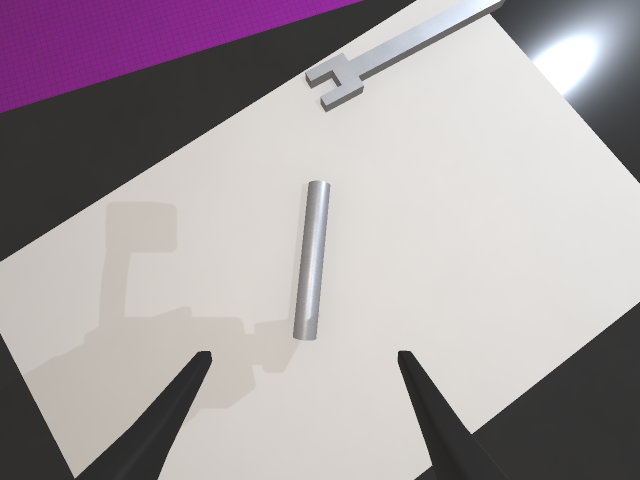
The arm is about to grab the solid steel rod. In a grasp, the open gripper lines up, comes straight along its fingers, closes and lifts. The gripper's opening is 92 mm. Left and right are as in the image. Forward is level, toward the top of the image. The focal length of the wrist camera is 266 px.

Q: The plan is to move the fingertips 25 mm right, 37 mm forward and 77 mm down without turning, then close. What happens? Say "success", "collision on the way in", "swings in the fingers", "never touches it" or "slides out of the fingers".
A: success
